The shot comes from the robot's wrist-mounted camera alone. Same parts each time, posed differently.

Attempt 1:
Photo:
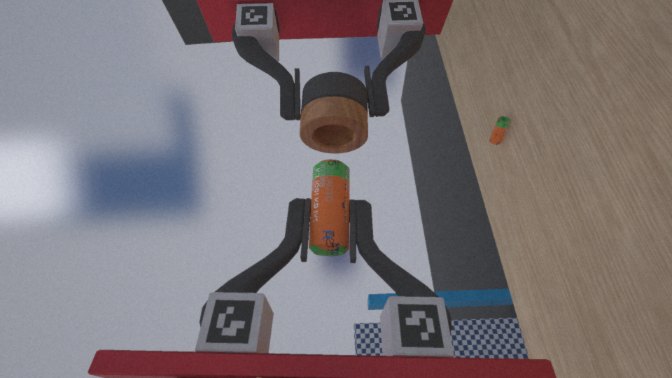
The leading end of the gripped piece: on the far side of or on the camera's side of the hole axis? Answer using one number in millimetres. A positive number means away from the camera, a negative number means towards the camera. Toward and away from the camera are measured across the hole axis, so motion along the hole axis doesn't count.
5
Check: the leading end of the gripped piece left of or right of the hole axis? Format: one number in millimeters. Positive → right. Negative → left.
-1
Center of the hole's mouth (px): (333, 137)
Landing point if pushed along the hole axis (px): (332, 143)

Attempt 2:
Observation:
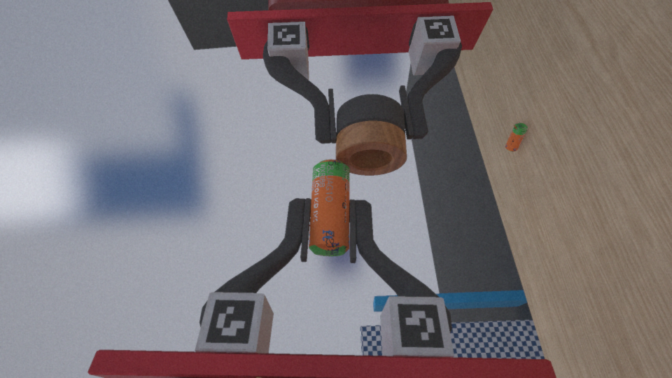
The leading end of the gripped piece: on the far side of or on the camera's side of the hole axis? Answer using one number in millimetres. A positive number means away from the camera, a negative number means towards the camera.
4
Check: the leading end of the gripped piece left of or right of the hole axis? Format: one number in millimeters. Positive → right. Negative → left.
-17
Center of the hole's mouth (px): (370, 161)
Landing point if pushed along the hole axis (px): (331, 165)

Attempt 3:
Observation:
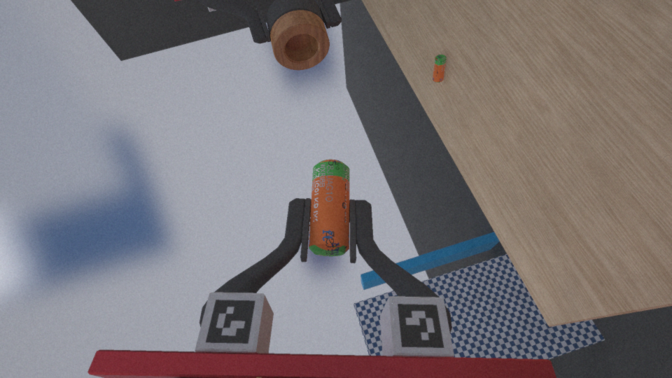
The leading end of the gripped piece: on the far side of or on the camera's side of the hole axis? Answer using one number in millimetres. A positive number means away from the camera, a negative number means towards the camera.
-2
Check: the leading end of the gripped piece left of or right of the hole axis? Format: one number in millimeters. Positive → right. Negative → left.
-1
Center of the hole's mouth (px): (302, 49)
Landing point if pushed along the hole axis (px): (299, 46)

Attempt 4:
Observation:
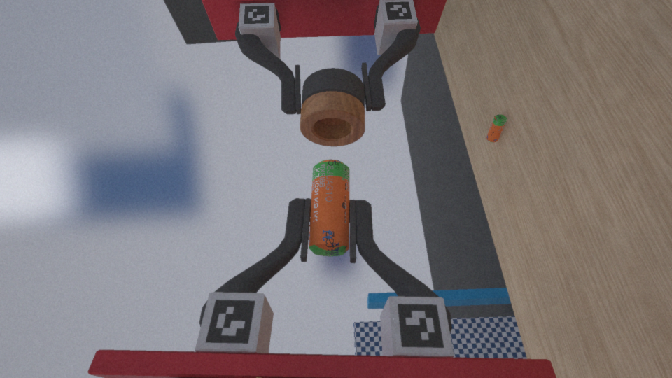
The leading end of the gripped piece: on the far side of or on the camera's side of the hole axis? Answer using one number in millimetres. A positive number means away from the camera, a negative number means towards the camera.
0
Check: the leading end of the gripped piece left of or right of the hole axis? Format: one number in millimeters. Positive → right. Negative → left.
0
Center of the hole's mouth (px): (332, 130)
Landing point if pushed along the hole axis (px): (332, 130)

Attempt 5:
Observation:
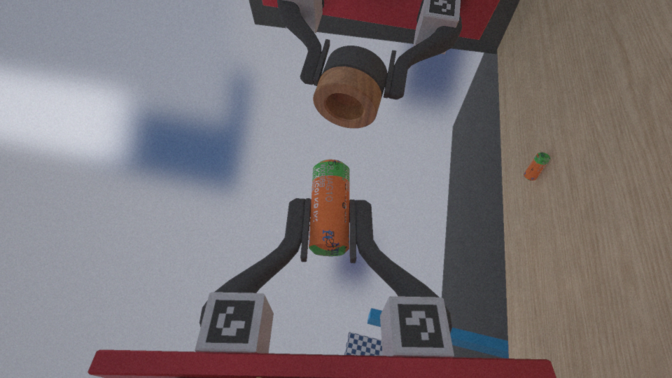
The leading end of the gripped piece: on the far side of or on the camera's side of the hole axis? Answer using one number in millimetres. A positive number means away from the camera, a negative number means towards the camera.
6
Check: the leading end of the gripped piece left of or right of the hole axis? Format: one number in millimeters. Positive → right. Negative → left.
3
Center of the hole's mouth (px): (344, 108)
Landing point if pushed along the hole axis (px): (347, 117)

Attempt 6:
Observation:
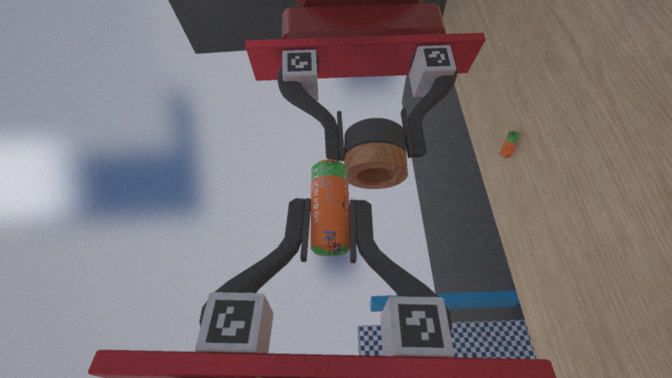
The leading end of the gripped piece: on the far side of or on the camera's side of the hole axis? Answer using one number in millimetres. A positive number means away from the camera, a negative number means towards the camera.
-13
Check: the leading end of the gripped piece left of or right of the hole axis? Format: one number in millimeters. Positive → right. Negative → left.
-21
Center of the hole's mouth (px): (375, 177)
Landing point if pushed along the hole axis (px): (329, 164)

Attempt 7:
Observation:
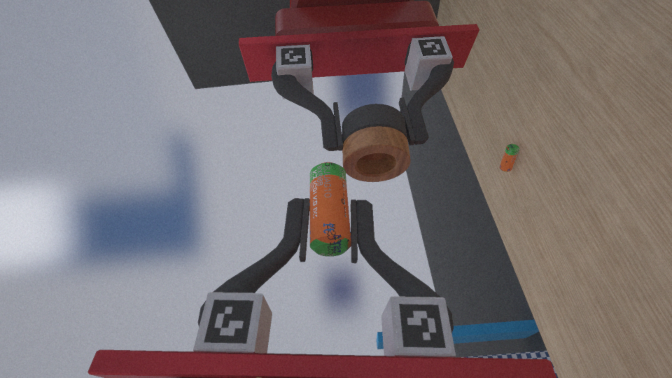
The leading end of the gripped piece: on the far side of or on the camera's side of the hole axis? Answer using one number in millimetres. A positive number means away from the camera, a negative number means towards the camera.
0
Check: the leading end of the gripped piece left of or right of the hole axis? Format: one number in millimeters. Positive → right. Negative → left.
-22
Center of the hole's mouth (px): (376, 165)
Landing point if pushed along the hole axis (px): (327, 168)

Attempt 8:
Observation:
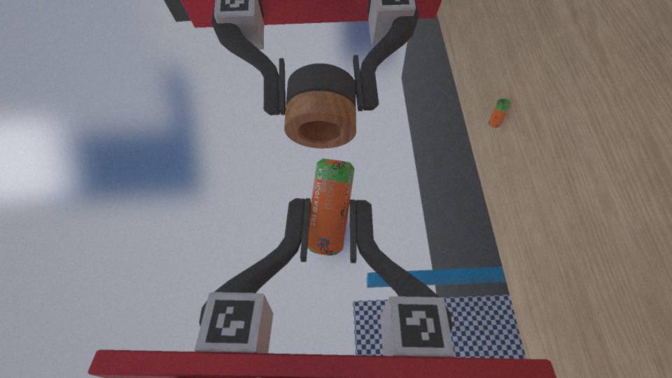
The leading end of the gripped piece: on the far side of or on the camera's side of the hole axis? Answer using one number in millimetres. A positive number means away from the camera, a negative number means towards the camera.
3
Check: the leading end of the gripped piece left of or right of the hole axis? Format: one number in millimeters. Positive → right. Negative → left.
7
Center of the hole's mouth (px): (320, 133)
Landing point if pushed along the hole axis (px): (336, 136)
